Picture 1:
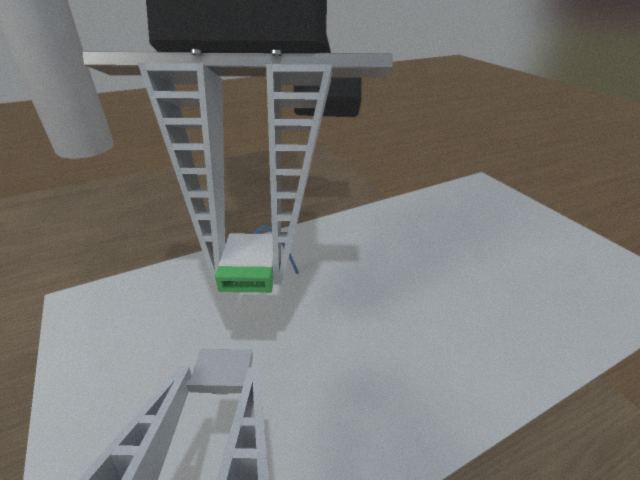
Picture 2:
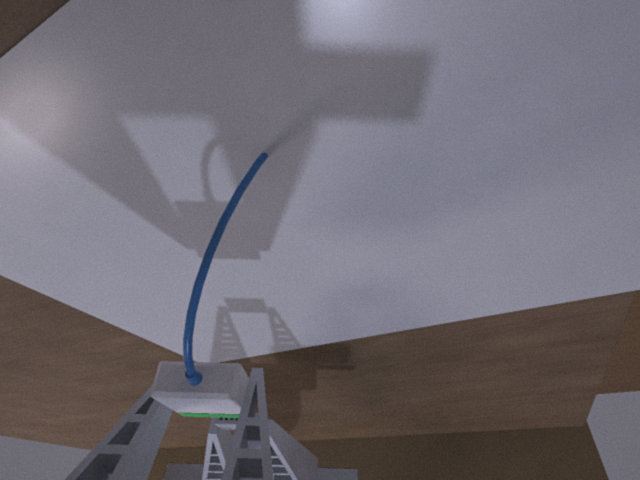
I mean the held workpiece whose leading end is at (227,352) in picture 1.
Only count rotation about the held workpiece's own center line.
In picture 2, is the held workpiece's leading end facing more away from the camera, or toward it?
toward
